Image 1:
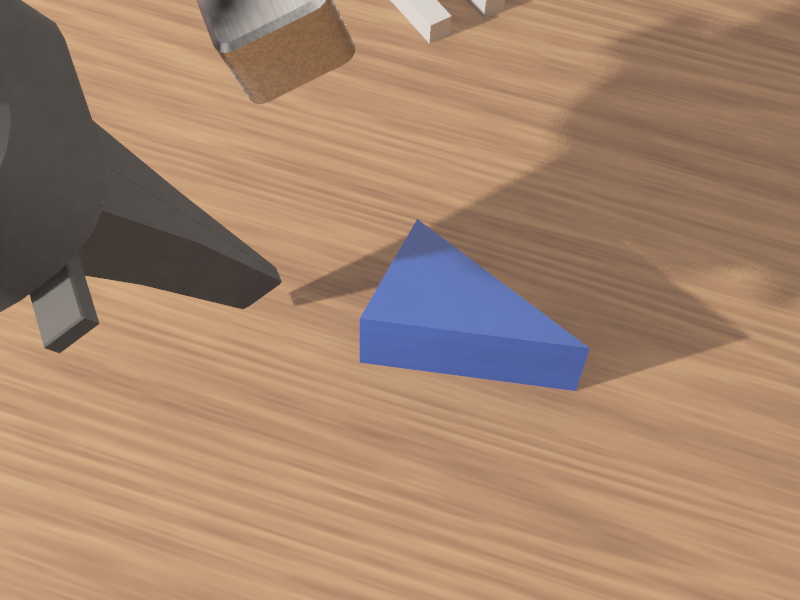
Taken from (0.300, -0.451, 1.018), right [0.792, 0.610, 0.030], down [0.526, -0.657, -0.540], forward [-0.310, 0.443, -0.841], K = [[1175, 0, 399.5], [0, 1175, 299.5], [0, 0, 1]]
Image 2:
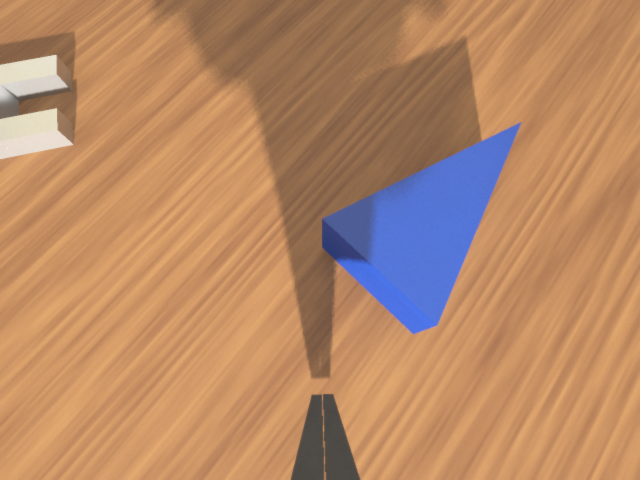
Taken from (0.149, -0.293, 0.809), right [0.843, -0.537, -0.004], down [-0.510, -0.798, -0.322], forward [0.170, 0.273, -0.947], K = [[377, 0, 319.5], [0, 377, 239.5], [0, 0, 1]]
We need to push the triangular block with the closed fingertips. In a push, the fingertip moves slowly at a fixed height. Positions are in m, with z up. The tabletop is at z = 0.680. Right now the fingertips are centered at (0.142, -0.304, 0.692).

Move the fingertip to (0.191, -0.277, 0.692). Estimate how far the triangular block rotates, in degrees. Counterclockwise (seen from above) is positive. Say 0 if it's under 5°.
0

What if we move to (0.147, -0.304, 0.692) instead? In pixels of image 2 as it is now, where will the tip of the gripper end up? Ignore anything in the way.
(337, 406)
